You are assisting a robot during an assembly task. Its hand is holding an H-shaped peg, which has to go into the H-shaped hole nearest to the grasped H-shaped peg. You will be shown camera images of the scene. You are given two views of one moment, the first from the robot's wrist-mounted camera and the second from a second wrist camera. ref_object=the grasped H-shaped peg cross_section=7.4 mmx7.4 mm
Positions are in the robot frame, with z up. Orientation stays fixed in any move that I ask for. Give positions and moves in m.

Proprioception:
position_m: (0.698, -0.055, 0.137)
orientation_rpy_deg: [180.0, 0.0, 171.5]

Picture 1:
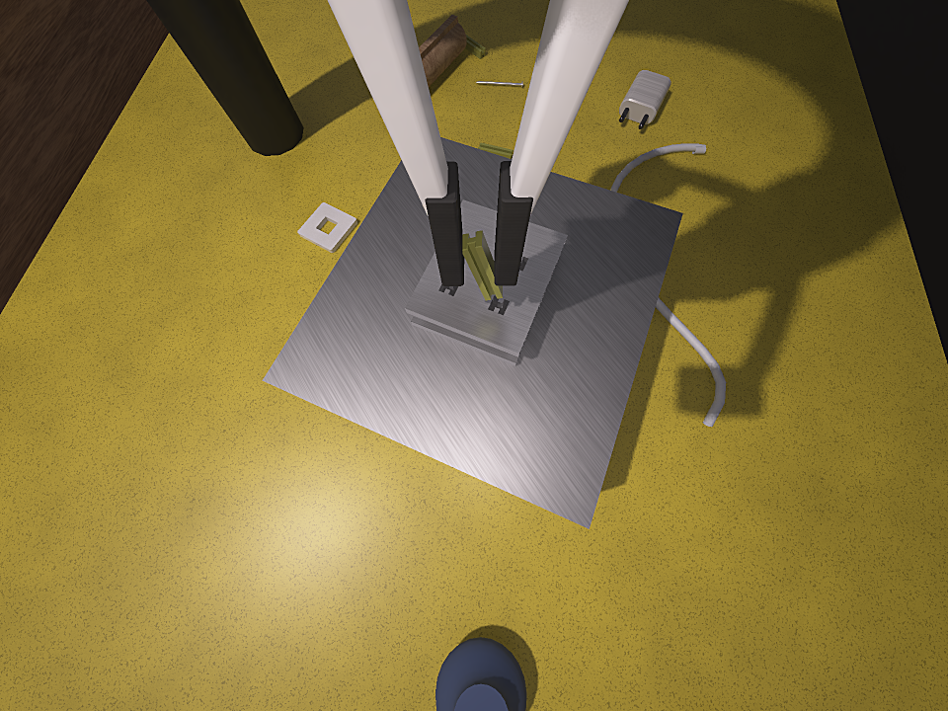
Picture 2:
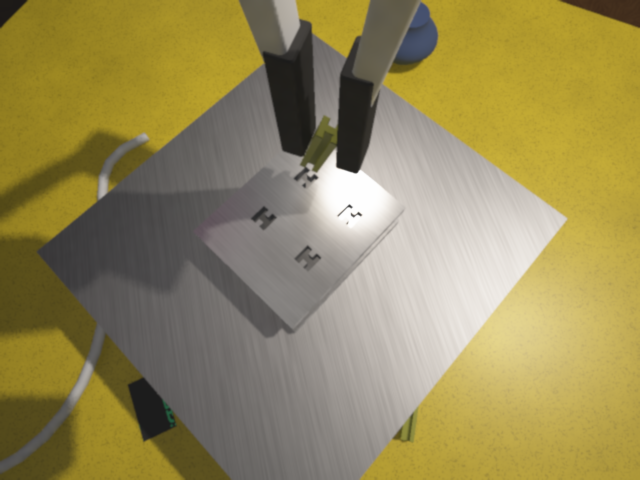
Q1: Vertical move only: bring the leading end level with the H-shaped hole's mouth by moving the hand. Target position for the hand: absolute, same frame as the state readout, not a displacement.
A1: (0.698, -0.055, 0.123)
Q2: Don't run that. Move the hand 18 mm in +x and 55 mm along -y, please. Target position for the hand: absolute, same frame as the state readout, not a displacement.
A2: (0.716, -0.110, 0.137)
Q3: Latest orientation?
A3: [180.0, 0.0, 171.5]
